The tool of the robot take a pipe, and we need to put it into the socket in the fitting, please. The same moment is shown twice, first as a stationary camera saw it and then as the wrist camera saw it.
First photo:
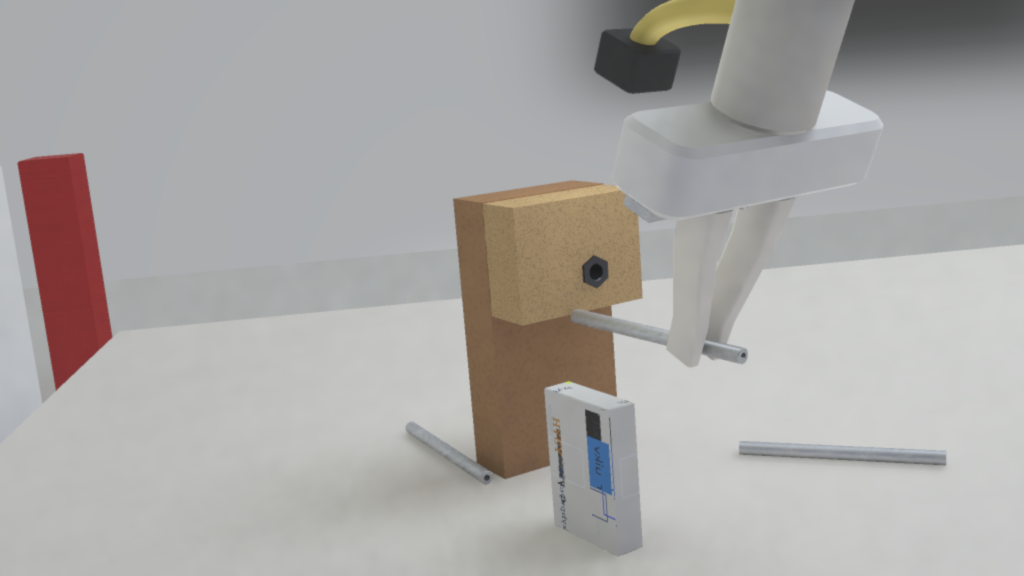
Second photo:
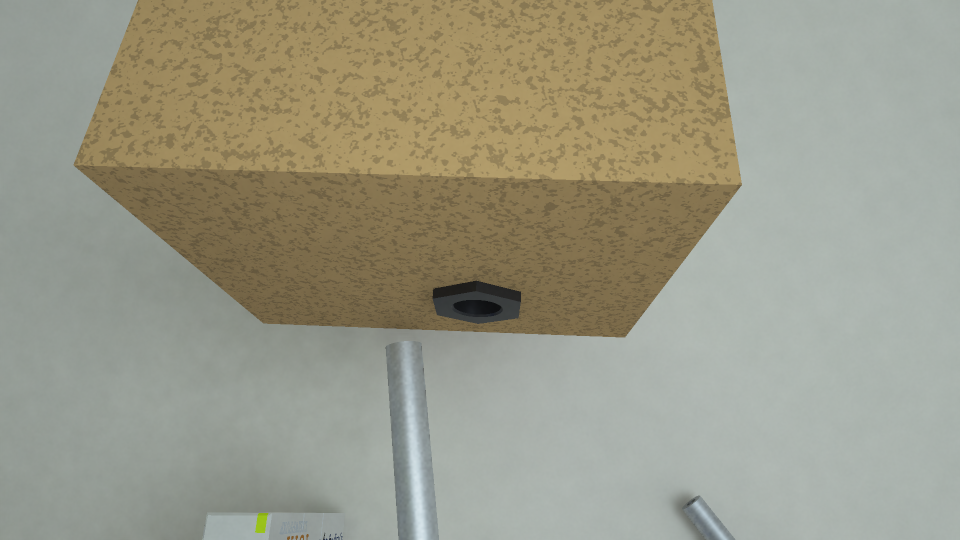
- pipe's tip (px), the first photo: [576, 315]
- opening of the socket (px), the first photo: [596, 271]
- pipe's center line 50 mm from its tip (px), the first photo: [641, 331]
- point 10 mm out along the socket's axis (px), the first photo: [606, 274]
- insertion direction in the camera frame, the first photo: [-0.52, -0.14, 0.84]
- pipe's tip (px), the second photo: [403, 345]
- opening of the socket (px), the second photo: [477, 308]
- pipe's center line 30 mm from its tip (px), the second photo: [414, 482]
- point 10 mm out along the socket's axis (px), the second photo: [474, 358]
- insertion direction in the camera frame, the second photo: [0.05, -0.92, 0.39]
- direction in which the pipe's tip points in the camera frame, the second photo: [-0.12, -0.93, 0.35]
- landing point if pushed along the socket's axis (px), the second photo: [404, 337]
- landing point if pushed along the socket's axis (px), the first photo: [574, 315]

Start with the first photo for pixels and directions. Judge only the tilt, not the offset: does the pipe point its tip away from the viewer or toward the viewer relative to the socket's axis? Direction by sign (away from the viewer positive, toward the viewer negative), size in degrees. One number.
-10

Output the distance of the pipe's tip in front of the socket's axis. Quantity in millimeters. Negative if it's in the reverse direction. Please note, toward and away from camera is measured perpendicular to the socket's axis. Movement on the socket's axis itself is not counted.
8.2

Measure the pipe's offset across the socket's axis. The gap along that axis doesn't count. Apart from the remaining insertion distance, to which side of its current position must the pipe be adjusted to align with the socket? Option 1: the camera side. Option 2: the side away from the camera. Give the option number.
2

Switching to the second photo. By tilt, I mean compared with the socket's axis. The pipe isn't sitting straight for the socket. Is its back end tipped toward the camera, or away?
Away

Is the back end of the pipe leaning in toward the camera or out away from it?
away

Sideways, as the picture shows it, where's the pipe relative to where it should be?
Too far left

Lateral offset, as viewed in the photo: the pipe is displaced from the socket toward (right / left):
Left

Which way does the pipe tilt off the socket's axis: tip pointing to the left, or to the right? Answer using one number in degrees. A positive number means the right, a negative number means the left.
-10
